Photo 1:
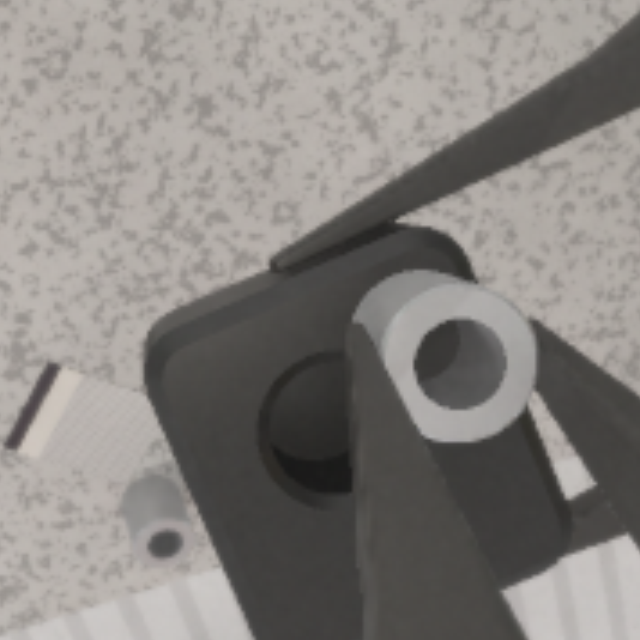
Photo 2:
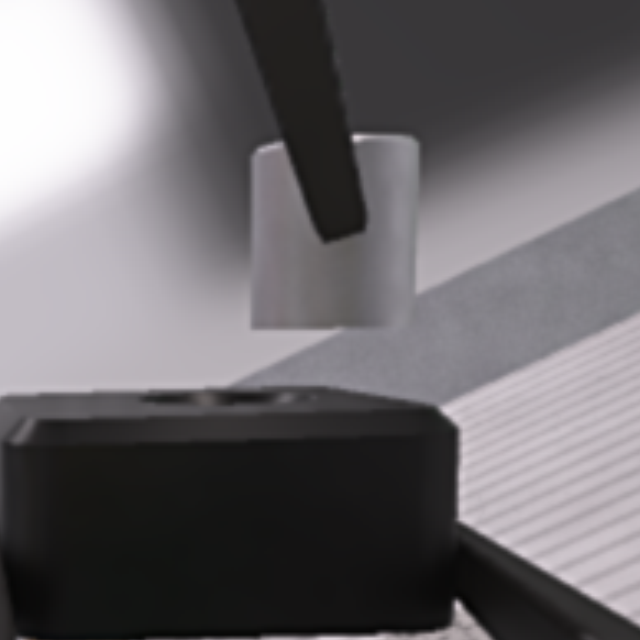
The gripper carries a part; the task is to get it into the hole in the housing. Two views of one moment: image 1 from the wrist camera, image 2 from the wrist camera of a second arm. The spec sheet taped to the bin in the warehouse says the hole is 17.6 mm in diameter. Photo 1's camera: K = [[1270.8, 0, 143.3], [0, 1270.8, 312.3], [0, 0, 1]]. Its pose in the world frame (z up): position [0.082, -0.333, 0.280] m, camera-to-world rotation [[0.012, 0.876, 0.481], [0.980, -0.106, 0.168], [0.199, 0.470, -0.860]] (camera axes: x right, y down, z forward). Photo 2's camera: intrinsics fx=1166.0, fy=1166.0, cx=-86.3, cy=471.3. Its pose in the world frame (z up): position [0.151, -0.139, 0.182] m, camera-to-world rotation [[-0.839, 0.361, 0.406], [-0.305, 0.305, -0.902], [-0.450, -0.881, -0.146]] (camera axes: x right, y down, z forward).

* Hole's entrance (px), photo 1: [338, 431]
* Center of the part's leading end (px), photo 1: [419, 340]
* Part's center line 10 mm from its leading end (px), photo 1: [438, 351]
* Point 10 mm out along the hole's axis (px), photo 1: [351, 447]
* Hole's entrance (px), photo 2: [224, 398]
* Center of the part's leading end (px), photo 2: [330, 327]
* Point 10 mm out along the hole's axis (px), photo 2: [224, 316]
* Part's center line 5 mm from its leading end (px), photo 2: [331, 282]
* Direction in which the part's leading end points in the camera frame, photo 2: [0.03, 0.99, 0.13]
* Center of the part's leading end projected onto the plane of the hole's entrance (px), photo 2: [329, 403]
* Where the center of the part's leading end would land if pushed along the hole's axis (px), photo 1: [404, 332]

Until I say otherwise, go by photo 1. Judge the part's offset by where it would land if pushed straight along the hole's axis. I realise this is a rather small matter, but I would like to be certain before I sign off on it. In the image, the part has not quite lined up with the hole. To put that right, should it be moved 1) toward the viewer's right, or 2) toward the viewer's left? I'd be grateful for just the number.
2

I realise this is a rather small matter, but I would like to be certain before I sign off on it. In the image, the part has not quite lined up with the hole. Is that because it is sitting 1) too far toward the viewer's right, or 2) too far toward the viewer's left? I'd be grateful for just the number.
1

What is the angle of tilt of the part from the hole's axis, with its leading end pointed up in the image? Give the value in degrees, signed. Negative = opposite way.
0

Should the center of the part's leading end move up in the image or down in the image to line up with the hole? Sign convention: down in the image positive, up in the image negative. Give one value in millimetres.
12.8

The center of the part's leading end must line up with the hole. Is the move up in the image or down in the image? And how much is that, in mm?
12.8 mm down

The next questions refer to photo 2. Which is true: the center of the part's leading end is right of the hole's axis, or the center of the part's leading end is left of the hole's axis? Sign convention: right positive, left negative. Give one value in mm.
11.8
